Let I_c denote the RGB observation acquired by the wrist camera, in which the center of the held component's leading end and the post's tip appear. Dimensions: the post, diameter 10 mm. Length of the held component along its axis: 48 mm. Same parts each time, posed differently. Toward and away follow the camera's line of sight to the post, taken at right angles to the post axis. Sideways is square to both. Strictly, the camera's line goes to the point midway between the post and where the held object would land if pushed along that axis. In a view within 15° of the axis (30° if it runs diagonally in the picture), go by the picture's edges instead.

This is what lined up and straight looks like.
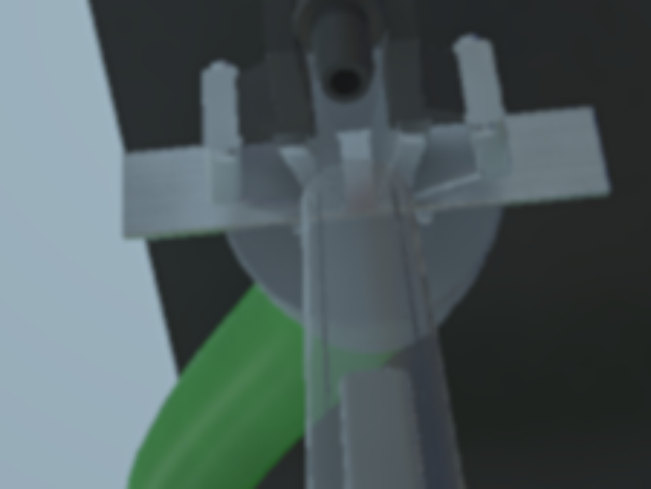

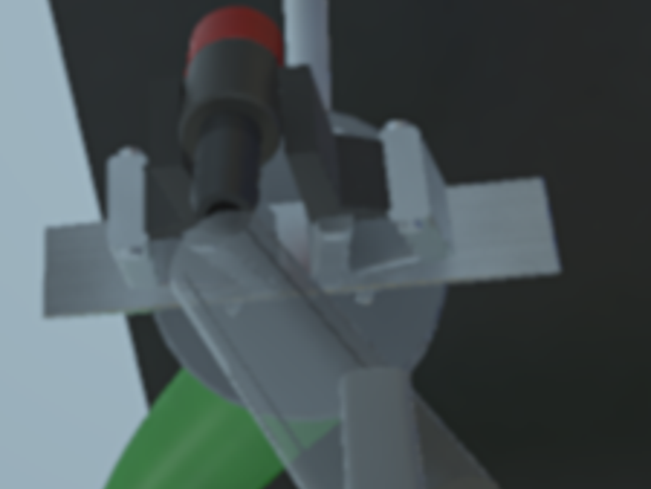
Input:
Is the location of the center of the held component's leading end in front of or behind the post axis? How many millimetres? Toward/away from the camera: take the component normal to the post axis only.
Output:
In front, 1.4 mm
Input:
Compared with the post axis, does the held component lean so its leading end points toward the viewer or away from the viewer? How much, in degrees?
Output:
Away, 11°
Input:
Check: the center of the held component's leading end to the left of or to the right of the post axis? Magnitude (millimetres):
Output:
Right, 0.2 mm
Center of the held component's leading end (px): [221, 260]
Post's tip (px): [224, 214]
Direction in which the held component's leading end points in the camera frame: [-0.45, -0.29, 0.85]

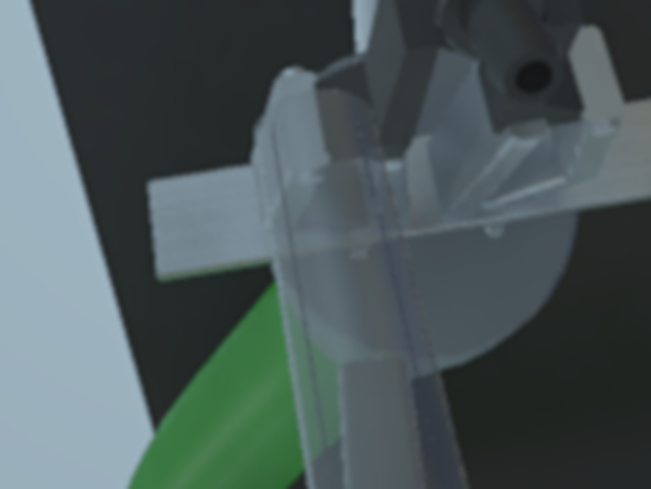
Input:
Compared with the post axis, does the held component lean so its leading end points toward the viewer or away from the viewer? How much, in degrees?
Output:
Toward, 20°
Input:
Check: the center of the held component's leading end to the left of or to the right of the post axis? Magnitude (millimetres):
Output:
Left, 27.2 mm
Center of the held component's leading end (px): [313, 124]
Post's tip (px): [534, 77]
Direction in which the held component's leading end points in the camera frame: [-0.15, -0.73, 0.67]

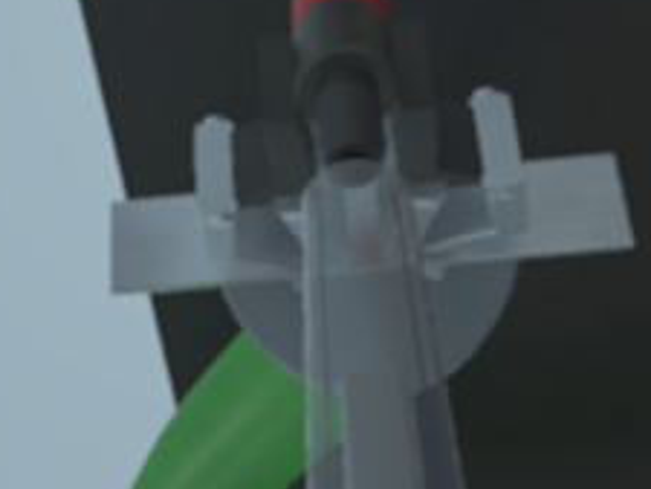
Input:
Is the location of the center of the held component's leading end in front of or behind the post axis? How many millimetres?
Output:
0.0 mm
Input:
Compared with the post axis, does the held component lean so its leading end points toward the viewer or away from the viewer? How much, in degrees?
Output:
0°
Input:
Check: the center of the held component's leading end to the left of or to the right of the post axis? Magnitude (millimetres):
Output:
0.0 mm
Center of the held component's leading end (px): [357, 202]
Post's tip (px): [353, 165]
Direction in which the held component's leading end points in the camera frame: [0.00, -0.46, 0.89]

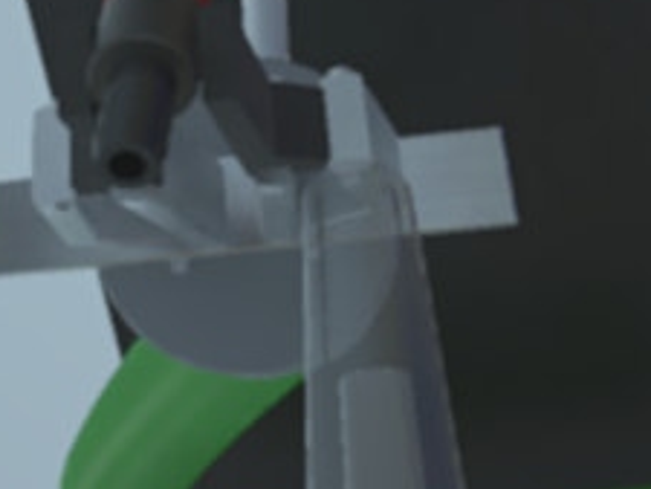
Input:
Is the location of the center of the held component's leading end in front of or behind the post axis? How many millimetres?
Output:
Behind, 4.8 mm
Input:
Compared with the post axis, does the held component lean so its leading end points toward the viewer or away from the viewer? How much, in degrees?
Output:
Away, 2°
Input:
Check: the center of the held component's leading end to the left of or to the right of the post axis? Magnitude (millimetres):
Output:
Right, 29.5 mm
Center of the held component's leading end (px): [357, 202]
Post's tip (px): [127, 166]
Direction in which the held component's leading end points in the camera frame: [0.00, -0.46, 0.89]
